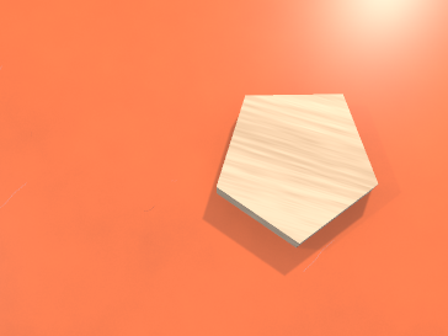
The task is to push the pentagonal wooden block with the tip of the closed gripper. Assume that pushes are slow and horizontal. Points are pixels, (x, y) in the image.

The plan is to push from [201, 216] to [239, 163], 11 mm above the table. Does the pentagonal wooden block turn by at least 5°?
Yes

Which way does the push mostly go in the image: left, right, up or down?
up
